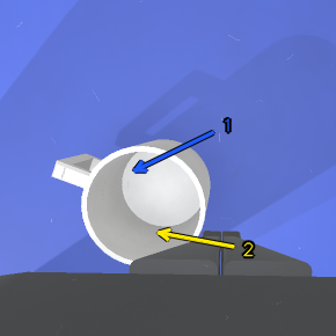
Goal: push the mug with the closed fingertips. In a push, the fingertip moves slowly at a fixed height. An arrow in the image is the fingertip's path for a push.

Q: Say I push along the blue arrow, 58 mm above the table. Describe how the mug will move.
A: It slides, and turns counterclockwise by about 30° (seen from above).
